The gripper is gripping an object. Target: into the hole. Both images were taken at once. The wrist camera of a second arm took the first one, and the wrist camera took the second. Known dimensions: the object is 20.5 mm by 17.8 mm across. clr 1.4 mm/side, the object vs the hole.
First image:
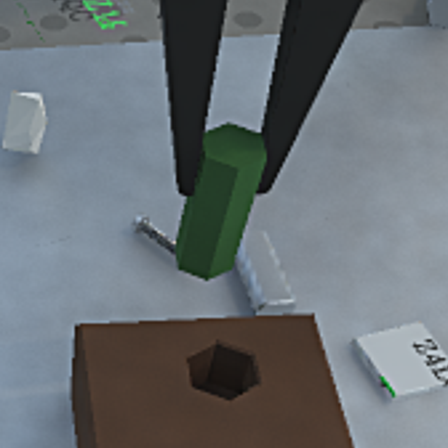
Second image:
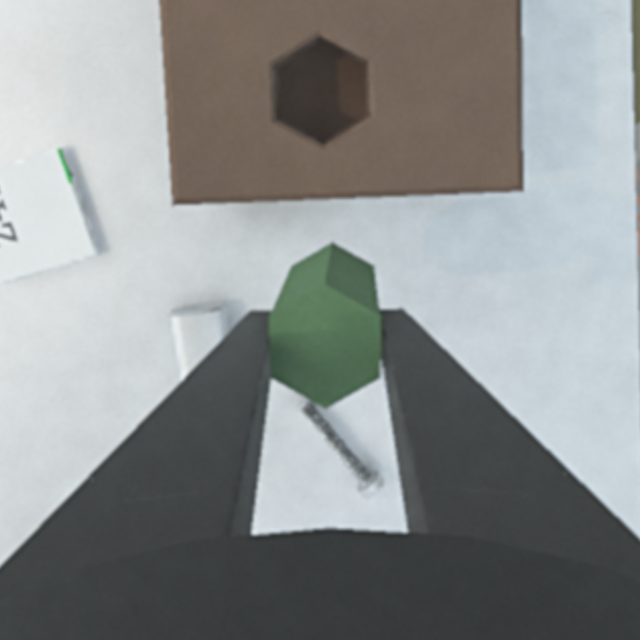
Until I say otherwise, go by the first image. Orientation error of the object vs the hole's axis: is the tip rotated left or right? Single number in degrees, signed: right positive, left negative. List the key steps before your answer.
Tip at [203, 258]
30 mm back along its center line: [224, 180]
If it were straight, that would be at [220, 178]
The difference has a component of 4.6 px right
At about 3.36 px/mm, that's 4.6 / 3.36 = 1.4 mm
Its rear end leans asin(1.4 / 30) = 3° that way, so its tip points left
=> -3

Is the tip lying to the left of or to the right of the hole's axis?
Left

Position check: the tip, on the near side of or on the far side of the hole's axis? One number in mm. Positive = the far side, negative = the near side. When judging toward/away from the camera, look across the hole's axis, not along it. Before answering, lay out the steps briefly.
Tip at [203, 258], hole at [222, 369]
Gap along the axis ≈ 7.2 mm
Pushed straight in, it lands at [199, 275]
Its miss has a component of 88.1 px to the far side
Scale that way ≈ 2.22 px/mm
Offset = 88.1 / 2.22 = 39.7 mm
=> 39.7
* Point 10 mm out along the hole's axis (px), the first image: [228, 346]
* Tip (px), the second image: [332, 289]
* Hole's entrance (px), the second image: [322, 90]
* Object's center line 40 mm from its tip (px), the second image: [325, 343]
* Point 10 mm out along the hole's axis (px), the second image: [321, 90]
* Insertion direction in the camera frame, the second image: [0.00, -0.12, 0.99]
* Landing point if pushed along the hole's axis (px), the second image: [332, 281]

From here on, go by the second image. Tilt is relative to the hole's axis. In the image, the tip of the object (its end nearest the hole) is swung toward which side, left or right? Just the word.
right
